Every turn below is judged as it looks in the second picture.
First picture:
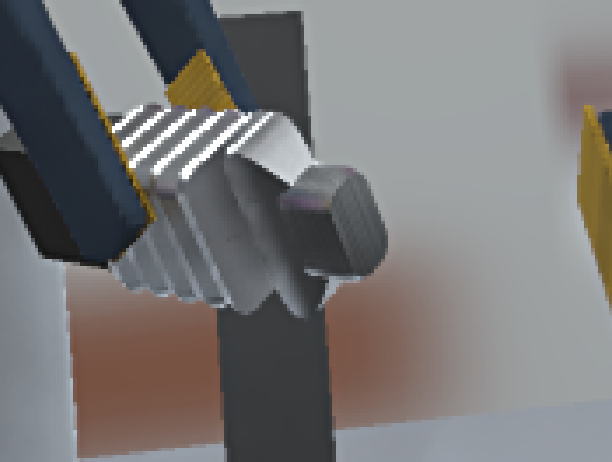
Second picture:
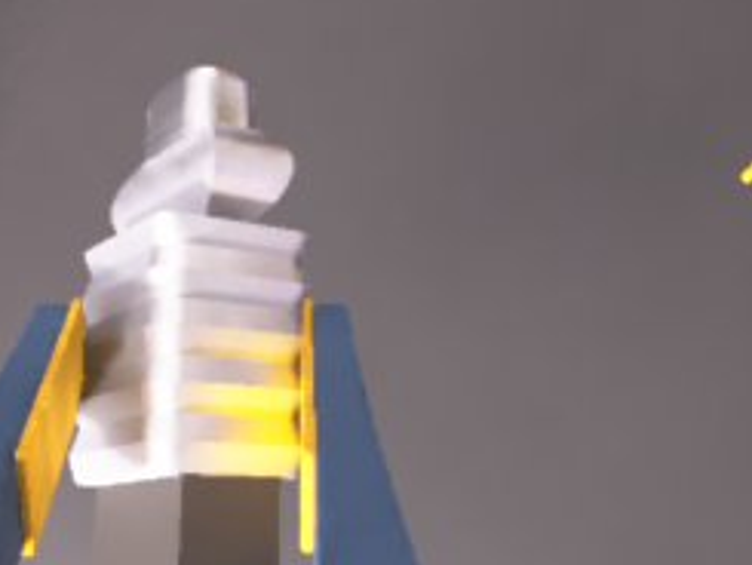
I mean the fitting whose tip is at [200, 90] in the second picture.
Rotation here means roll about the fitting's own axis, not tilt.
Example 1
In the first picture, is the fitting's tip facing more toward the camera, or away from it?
Toward
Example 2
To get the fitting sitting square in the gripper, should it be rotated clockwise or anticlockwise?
Anticlockwise
